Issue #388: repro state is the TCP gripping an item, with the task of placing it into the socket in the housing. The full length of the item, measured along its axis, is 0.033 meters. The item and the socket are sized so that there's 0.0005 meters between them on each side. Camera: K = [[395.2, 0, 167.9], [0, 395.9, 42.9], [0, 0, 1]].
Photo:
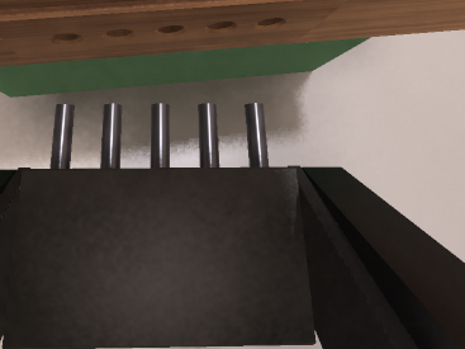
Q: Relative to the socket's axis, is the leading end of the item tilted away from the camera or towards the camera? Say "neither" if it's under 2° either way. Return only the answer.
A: Away

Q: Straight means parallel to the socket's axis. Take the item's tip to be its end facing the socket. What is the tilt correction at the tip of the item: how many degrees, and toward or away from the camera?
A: 3° toward the camera

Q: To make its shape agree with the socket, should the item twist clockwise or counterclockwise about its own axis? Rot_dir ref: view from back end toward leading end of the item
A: Clockwise

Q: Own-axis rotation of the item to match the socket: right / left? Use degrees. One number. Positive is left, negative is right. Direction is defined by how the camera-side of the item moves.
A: -3

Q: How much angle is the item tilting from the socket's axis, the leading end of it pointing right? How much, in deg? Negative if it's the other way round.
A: 5

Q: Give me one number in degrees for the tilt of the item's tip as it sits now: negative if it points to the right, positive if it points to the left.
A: -5°

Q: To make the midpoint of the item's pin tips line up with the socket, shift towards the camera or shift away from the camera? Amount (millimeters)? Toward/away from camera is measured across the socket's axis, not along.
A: Towards, 8.7 mm

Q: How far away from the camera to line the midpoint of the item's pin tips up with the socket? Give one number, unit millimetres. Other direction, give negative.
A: -8.7

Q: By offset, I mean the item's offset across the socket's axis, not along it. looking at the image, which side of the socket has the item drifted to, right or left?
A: left

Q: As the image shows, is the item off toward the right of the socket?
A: No

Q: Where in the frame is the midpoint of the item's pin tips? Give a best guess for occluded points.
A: [160, 105]

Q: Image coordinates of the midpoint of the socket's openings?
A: [170, 31]

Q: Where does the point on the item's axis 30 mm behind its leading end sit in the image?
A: [160, 313]

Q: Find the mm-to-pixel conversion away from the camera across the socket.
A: 2.1

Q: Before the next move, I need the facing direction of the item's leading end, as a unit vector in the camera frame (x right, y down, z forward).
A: [-0.01, -0.94, 0.35]

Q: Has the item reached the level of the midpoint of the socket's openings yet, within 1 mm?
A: No

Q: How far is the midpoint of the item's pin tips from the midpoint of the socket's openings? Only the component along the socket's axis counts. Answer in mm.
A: 10.0 mm

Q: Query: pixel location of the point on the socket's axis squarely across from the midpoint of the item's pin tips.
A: [177, 94]

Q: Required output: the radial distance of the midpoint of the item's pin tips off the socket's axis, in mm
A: 9.2 mm
